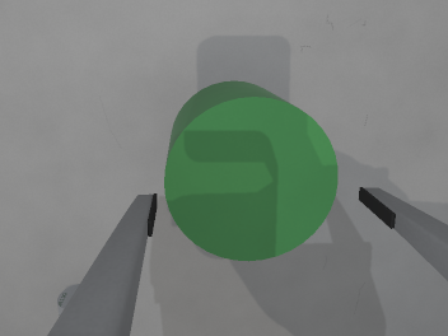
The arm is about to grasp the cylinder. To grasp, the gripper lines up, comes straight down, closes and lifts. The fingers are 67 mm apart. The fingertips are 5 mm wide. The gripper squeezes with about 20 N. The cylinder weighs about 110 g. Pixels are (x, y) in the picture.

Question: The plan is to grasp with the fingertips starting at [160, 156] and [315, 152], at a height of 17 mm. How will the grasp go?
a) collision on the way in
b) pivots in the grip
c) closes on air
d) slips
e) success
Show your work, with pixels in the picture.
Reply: Way in: clear.
The fingers overlap it by 28 mm from their tips.
Width at the pads: 59 mm
Once gripped, the pads press on it head-on.
Weight: about 110 g
Center of mass: [240, 159], 1 mm horizontally from the middle of where it's gripped
The pads can hold that.
Answer: e
